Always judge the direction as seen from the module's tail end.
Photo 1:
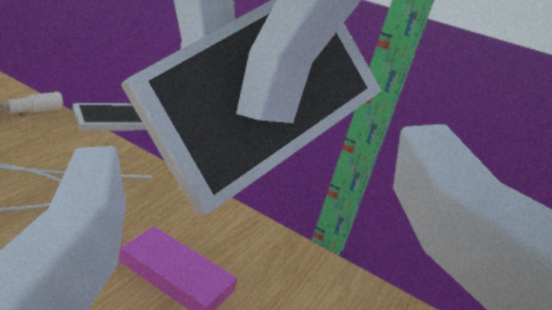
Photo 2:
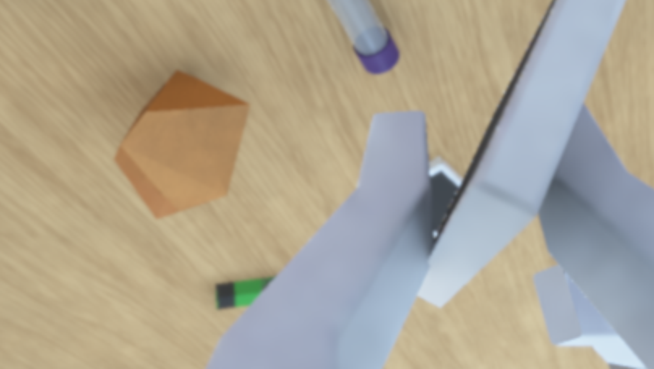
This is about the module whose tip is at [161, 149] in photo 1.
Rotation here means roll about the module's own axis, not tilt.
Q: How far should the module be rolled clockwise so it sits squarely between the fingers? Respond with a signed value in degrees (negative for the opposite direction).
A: -29
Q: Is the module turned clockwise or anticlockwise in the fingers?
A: clockwise
